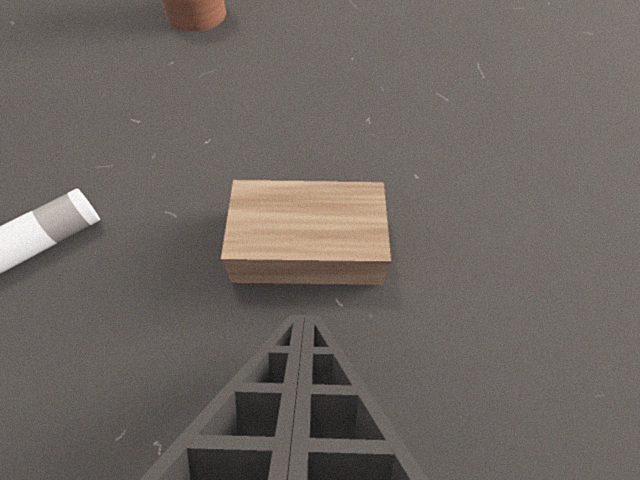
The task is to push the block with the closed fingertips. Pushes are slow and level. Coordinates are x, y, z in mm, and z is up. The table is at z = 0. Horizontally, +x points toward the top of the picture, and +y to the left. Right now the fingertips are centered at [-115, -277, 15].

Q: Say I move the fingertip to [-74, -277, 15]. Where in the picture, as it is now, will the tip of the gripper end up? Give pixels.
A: [306, 230]

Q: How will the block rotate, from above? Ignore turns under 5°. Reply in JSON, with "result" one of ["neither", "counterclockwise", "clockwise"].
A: {"result": "neither"}
